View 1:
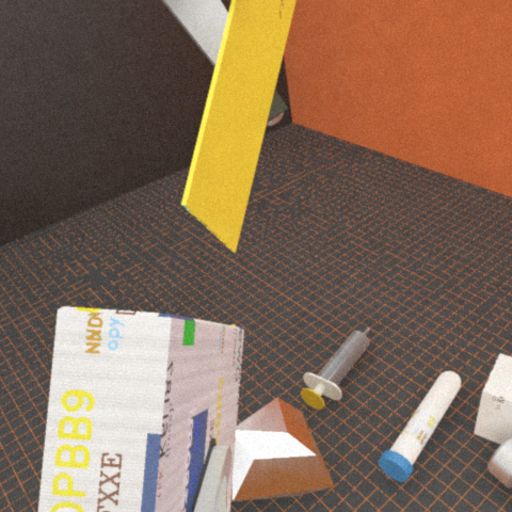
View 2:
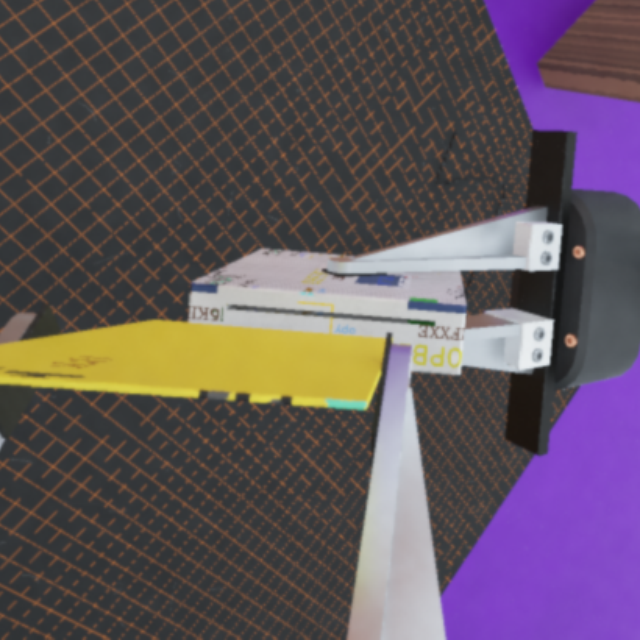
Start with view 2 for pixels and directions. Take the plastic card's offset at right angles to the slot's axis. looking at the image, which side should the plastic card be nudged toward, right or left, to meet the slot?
right
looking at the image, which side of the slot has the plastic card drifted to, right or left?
left
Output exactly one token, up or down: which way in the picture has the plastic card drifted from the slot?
up
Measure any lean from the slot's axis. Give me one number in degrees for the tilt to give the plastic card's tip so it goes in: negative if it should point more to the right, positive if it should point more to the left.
-2°
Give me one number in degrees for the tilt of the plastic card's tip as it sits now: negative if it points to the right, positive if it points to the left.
+2°
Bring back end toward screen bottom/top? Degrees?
Toward screen bottom, 9°
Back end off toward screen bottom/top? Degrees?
Toward screen top, 9°
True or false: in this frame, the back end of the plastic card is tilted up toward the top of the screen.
True
